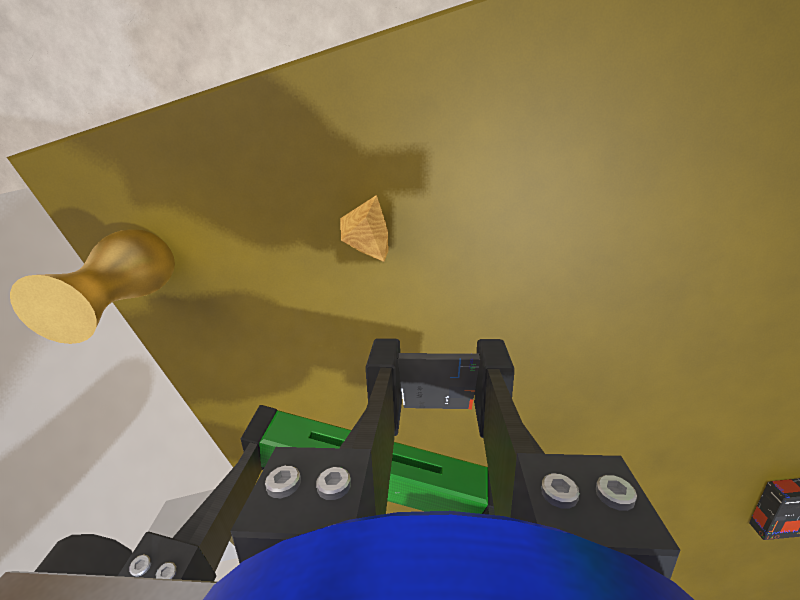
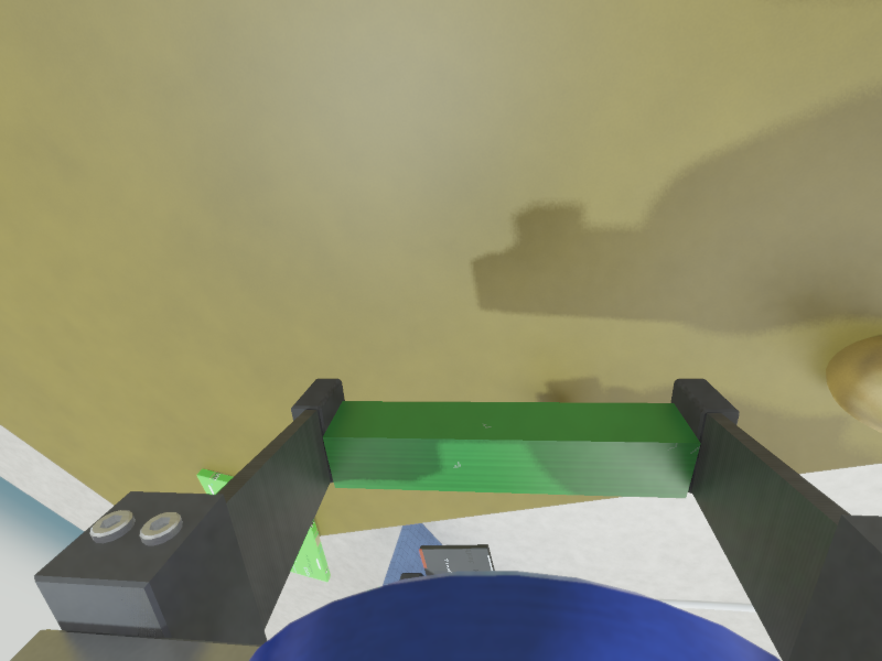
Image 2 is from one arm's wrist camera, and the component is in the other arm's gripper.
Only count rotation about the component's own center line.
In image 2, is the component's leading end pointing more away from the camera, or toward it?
toward
